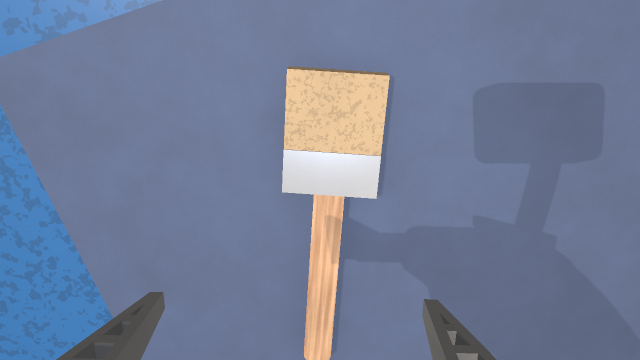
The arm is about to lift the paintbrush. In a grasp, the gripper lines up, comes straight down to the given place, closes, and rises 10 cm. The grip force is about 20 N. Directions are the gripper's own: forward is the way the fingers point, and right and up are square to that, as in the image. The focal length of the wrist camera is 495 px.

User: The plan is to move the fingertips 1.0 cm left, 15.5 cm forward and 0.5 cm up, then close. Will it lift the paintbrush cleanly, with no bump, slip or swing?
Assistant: No.

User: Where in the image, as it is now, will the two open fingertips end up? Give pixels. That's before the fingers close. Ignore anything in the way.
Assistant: (232, 142) and (362, 145)

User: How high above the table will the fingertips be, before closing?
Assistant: 0.3 cm

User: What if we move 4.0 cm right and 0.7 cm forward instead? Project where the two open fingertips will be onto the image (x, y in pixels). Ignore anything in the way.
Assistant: (301, 290) and (551, 297)

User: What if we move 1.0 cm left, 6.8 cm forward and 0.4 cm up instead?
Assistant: (191, 200) and (371, 204)

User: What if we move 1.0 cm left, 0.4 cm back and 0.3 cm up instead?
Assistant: (125, 298) and (391, 305)

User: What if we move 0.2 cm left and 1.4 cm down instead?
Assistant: (162, 338) and (413, 345)

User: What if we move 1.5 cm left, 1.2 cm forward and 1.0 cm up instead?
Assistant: (124, 249) and (368, 255)

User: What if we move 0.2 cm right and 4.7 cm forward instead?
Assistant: (207, 231) and (406, 236)

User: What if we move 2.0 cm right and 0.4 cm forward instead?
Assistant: (233, 294) and (487, 300)
